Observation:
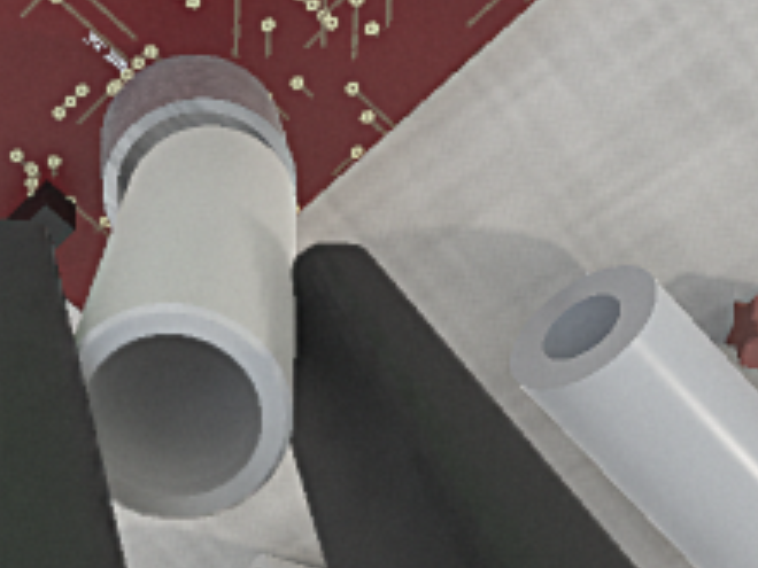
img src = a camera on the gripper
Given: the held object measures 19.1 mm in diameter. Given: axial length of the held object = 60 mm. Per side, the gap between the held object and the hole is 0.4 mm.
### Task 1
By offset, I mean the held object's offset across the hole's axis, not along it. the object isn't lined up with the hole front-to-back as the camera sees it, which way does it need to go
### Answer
back, away from the camera
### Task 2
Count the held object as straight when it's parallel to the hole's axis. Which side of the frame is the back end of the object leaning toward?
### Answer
Left
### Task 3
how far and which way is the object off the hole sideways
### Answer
0.9 mm right
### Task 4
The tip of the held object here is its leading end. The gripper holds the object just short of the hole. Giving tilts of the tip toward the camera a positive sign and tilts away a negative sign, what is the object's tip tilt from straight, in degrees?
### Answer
-8°
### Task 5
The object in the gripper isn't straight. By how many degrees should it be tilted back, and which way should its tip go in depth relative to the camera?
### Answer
8°, tip toward the camera
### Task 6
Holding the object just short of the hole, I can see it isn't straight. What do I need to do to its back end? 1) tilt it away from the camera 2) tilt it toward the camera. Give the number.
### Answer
1
